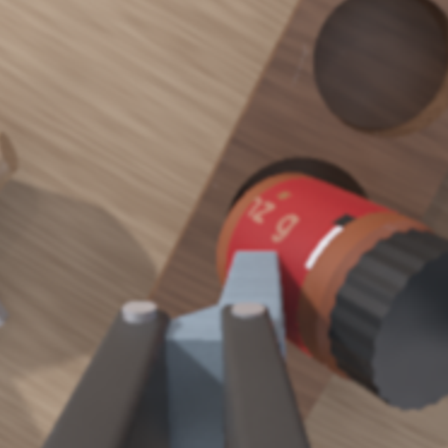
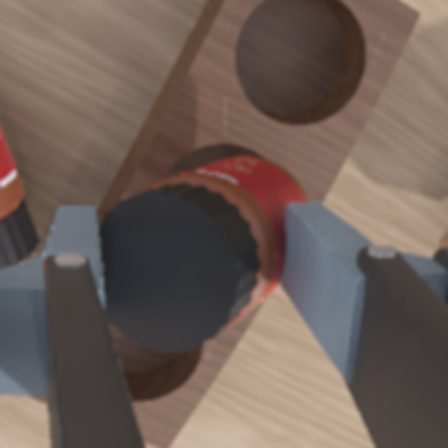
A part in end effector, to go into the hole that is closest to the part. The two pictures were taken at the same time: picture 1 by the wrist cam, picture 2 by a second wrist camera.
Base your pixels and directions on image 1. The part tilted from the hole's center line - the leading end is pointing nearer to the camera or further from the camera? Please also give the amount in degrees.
Nearer, 12 deg
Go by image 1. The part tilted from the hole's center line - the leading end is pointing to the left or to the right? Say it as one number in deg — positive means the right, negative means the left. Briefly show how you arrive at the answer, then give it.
Leading end at (276, 242)
50 mm back along its center line: (437, 330)
If it were straight, that would be at (284, 326)
The difference has a component of 155.2 px to the right
At about 6.06 px/mm, that's 155.2 / 6.06 = 25.6 mm
Its tail end leans asin(25.6 / 50) = 31° that way, so its leading end points to the left
Answer: -31
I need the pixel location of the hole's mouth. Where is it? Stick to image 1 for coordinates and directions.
(301, 230)
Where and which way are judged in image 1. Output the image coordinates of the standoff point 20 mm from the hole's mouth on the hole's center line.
(306, 255)
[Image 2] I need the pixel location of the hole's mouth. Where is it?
(220, 210)
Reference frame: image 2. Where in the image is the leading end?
(251, 221)
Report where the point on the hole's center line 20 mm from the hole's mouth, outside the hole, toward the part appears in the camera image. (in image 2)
(236, 237)
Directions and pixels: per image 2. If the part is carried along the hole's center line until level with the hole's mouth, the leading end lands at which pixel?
(243, 209)
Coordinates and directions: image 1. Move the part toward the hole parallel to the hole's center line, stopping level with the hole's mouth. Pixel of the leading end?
(275, 231)
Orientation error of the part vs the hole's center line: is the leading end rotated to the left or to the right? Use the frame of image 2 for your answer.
Right
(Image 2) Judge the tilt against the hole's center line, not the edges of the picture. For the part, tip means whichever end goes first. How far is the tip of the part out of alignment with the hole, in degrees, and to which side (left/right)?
32 degrees, right
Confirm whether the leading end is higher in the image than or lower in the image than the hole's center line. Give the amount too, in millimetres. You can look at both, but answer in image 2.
Higher, 0.1 mm
